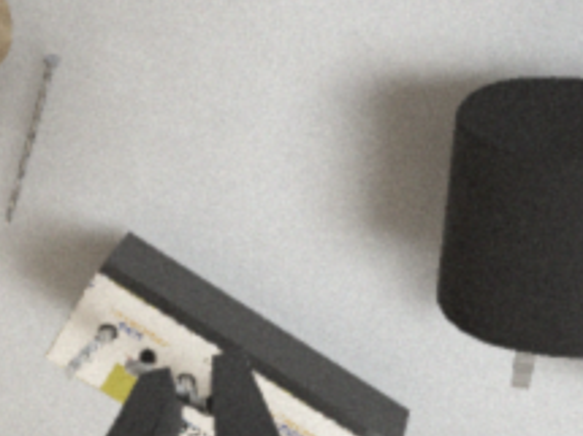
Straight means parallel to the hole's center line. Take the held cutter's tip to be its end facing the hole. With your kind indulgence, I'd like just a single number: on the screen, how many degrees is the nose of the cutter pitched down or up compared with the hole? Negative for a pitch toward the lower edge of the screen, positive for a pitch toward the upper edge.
-6.8°

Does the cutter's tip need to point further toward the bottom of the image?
No

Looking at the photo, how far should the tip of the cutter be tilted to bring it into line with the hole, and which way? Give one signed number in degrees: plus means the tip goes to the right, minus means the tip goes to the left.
20.7°

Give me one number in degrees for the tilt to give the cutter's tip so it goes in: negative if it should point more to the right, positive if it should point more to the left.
-20.7°

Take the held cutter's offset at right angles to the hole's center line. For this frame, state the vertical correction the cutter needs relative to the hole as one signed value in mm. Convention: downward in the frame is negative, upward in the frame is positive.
-5.3 mm
